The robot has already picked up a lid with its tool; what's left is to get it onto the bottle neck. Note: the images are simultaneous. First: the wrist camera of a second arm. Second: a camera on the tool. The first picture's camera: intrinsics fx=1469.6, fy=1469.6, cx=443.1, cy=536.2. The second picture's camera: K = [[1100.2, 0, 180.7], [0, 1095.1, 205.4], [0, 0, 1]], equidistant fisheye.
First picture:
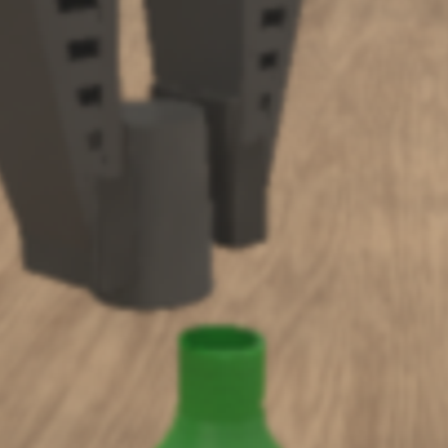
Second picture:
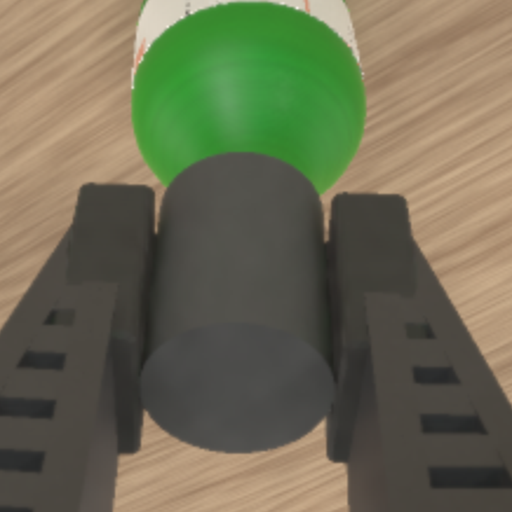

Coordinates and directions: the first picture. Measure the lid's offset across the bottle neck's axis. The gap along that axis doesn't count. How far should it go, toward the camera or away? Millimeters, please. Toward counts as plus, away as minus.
+7 mm
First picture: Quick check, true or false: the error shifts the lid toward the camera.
False
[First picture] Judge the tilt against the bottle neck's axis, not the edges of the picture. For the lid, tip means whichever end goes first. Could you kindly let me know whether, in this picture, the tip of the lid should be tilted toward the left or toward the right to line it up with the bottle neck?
The tip should be tilted toward the left.
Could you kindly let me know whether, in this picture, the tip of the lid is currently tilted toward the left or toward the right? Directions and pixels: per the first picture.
The tip is tilted toward the right.
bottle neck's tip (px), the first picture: [221, 338]
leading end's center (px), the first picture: [152, 291]
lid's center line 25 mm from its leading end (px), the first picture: [139, 127]
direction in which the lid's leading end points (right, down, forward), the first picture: [-0.02, 0.88, 0.47]
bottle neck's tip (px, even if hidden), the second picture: [257, 266]
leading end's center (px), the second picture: [241, 217]
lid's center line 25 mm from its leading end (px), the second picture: [237, 375]
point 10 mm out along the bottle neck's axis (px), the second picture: [260, 325]
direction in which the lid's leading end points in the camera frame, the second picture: [0.06, -0.62, 0.79]
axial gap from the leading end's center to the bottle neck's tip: 5 mm
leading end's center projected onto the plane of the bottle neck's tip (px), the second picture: [240, 191]
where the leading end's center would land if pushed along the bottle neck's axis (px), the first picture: [152, 319]
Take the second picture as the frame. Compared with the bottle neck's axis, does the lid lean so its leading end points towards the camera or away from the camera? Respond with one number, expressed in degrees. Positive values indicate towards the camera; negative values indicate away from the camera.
-3
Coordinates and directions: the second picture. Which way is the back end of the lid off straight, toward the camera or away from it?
Toward the camera, by 3°.
